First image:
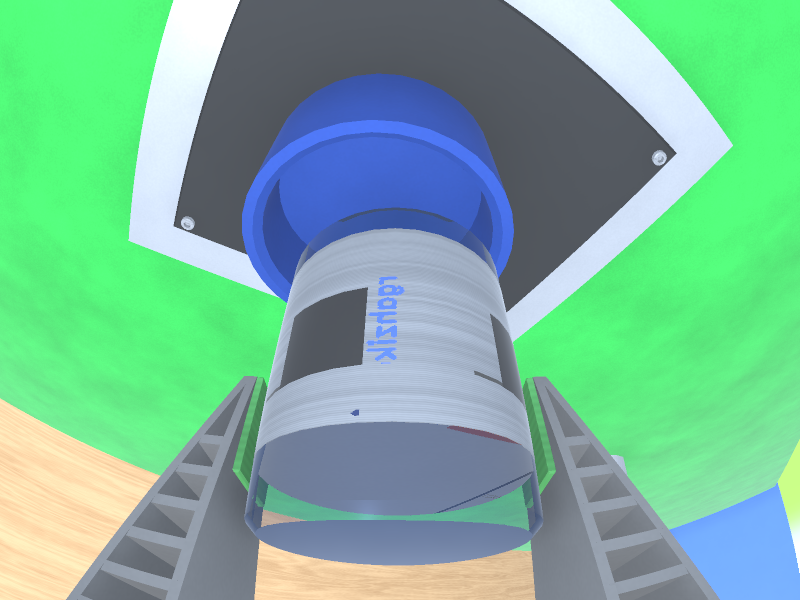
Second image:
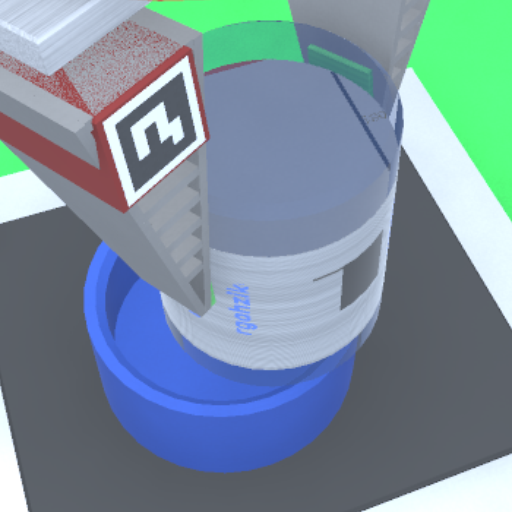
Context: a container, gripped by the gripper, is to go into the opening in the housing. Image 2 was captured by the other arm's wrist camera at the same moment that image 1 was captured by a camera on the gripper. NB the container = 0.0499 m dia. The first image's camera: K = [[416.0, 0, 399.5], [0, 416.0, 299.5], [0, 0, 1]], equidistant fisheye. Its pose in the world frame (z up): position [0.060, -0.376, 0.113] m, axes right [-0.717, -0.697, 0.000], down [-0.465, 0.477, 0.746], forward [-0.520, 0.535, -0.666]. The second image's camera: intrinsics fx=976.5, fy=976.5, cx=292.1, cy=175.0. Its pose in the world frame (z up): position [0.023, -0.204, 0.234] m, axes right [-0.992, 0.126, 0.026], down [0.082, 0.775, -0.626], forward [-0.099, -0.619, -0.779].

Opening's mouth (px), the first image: (376, 248)
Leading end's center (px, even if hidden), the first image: (396, 286)
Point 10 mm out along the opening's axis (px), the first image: (374, 278)
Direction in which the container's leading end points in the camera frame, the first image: [0.00, -0.72, 0.69]
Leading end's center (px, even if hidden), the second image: (271, 292)
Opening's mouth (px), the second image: (224, 286)
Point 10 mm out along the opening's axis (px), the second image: (223, 263)
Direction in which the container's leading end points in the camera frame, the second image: [0.00, 0.64, 0.77]
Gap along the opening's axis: 2.6 mm
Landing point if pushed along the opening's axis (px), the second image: (271, 298)
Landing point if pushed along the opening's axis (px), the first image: (396, 279)
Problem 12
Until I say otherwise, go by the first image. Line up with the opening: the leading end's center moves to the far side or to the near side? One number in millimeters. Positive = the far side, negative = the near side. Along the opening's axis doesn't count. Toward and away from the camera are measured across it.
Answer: -10.3
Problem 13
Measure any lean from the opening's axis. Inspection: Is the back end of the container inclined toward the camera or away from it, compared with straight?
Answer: The back end is inclined 1.8° toward the camera.
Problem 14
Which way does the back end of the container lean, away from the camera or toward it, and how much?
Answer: Toward the camera, 1.8 degrees.
